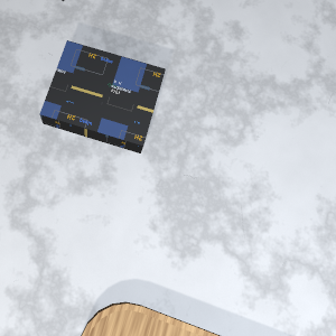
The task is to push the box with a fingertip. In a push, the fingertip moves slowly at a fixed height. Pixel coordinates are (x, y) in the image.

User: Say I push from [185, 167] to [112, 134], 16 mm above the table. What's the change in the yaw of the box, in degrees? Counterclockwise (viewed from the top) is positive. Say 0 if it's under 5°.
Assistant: -21
